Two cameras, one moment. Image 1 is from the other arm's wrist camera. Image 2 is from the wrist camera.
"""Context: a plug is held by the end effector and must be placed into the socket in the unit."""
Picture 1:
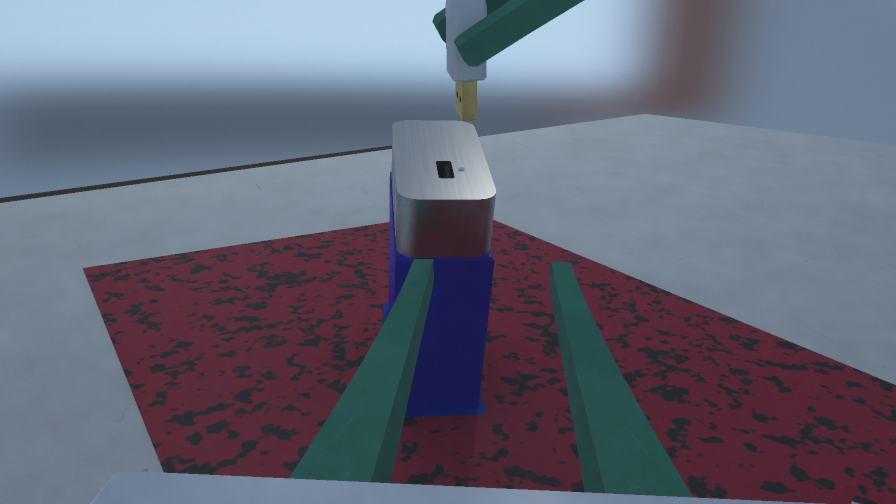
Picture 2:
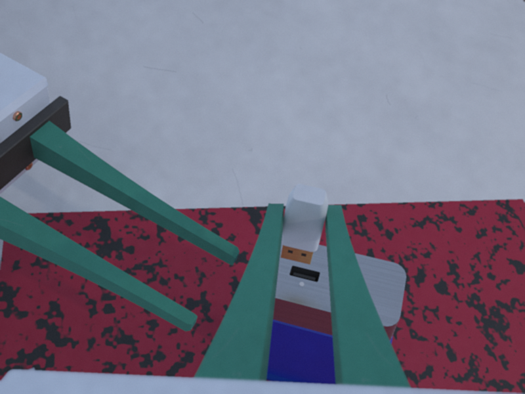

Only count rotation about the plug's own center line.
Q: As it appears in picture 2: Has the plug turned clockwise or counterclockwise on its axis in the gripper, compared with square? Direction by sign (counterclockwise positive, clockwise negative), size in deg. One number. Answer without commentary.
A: -9
